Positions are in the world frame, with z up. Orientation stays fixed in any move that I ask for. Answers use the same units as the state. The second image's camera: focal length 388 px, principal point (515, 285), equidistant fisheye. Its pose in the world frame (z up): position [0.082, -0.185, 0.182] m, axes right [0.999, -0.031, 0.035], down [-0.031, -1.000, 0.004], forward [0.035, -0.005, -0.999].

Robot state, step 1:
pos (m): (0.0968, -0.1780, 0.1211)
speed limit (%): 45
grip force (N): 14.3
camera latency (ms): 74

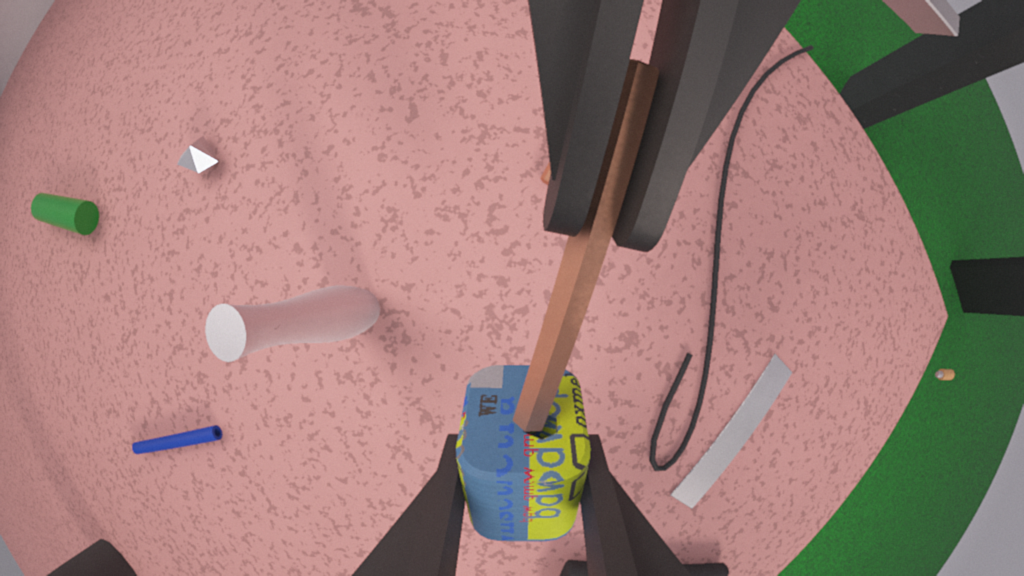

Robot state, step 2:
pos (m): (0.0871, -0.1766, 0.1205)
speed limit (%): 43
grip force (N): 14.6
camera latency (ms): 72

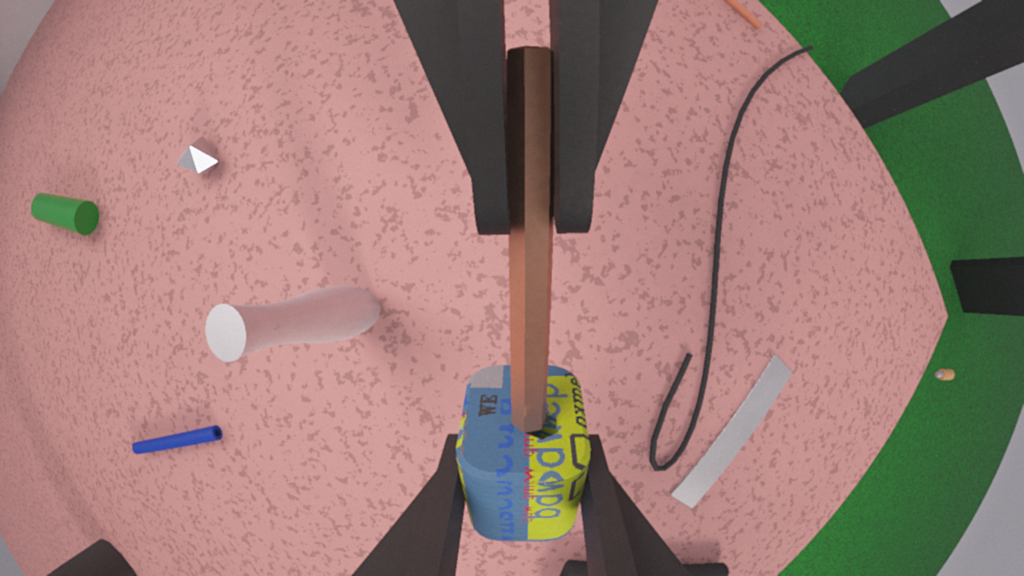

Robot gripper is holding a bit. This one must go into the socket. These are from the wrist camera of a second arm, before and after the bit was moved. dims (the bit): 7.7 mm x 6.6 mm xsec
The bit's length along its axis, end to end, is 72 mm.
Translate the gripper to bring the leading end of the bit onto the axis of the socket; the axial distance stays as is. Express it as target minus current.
(0.0028, -0.0001, 0.0002)
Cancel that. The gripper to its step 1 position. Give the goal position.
(0.0968, -0.1780, 0.1211)
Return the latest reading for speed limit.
43%
